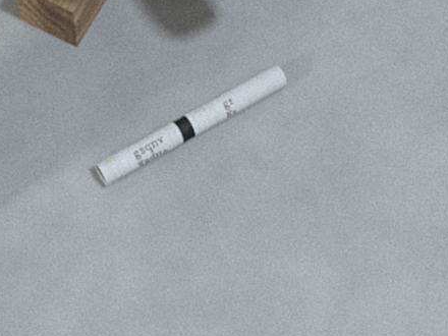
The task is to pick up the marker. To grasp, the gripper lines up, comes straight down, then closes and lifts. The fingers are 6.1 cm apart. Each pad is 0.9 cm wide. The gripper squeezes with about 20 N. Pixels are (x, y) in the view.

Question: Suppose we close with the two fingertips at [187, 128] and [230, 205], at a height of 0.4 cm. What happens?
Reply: A finger hits the marker on the way in.
